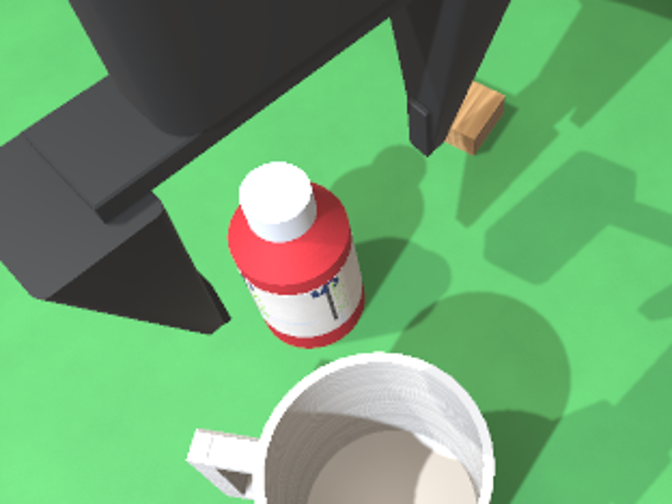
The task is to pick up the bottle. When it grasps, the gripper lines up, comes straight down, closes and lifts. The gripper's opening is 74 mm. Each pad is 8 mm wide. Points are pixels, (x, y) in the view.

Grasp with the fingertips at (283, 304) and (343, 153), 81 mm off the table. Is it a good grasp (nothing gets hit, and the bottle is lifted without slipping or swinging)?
No.
